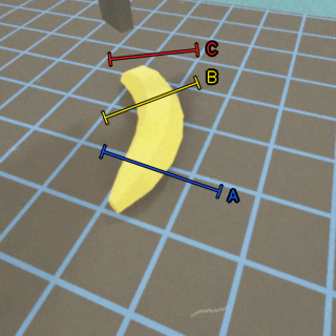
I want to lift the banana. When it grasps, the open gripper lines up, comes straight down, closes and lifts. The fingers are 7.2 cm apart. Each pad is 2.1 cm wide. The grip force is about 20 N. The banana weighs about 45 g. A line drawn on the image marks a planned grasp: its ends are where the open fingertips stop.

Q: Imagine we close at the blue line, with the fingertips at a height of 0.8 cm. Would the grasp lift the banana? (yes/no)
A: yes
